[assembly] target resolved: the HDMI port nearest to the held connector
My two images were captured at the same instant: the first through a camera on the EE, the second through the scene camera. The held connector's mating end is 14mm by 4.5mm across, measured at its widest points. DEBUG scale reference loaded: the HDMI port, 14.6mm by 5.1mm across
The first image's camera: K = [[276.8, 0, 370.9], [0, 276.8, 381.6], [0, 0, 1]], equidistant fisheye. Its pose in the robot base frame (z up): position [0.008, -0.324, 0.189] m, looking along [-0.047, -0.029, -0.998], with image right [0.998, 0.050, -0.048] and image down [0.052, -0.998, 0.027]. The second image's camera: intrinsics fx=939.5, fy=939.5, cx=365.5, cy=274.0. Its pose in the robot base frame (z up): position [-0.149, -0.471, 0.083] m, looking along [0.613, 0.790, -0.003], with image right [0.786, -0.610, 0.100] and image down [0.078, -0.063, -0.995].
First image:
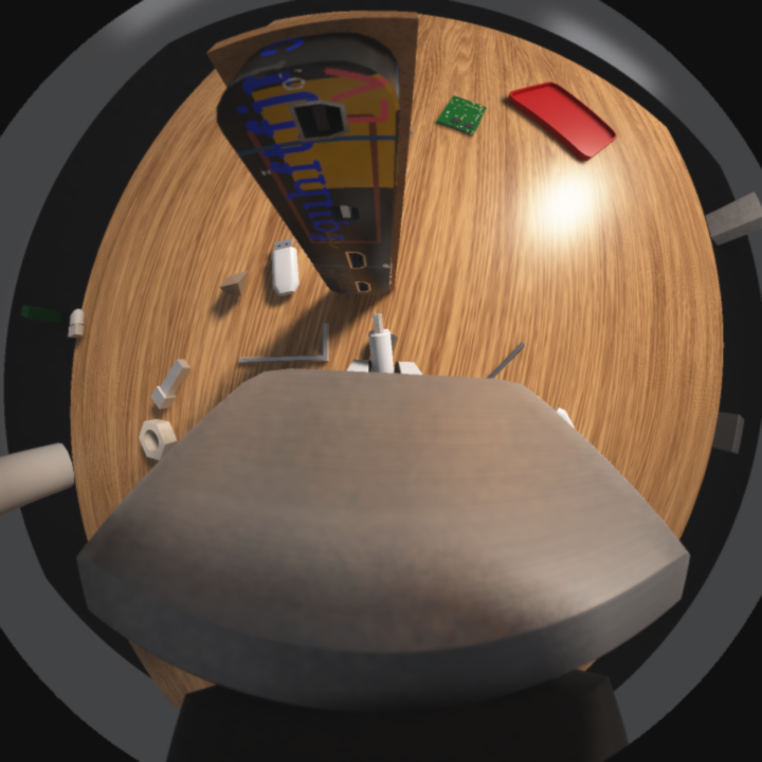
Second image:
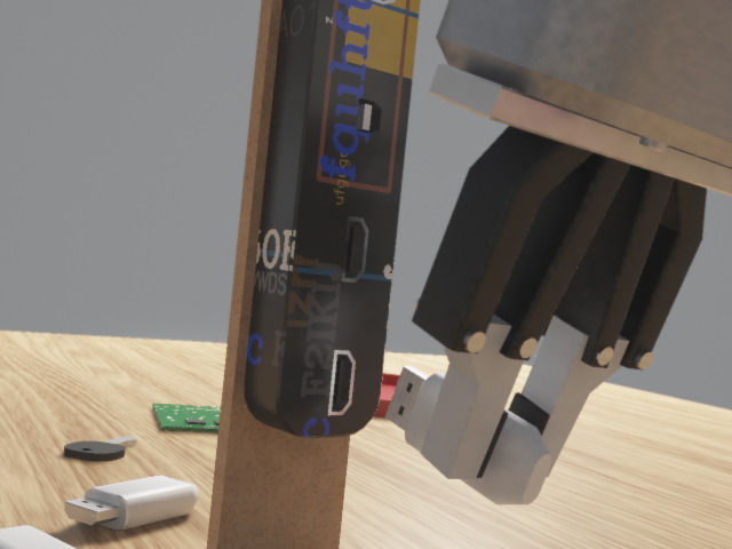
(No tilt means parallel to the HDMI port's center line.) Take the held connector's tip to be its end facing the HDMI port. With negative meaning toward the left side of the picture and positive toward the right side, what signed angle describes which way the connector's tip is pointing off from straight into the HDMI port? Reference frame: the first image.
-10°
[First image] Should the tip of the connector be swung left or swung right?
It should be swung right.
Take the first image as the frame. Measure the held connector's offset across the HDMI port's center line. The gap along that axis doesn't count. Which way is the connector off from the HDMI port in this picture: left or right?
right
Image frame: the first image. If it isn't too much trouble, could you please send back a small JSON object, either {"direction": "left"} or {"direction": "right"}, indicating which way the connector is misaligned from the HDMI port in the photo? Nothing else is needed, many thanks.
{"direction": "right"}
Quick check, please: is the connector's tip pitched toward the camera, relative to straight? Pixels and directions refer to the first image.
Yes
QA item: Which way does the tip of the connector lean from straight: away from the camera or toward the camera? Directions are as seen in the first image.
The tip leans 16° toward the camera.
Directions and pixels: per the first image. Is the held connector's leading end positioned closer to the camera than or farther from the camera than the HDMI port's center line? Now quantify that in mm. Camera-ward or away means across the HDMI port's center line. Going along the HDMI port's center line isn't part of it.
closer, 0.6 mm
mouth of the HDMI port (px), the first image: (363, 287)
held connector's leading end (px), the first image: (376, 314)
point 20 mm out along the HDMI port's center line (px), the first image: (361, 325)
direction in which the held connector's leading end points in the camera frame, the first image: [-0.11, -0.94, -0.31]
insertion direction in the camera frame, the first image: [0.05, -1.00, -0.03]
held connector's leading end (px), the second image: (399, 391)
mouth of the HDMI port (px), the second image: (342, 382)
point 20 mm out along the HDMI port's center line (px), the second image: (392, 395)
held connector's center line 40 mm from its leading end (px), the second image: (524, 471)
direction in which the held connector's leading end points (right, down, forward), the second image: [-0.66, -0.36, 0.66]
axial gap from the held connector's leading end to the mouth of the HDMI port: 13.9 mm
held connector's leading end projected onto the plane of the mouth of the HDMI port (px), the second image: (365, 382)
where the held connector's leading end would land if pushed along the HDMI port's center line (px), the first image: (378, 287)
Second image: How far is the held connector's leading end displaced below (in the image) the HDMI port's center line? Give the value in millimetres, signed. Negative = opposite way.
-1.5
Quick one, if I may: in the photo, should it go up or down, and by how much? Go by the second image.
Down, 1.5 mm
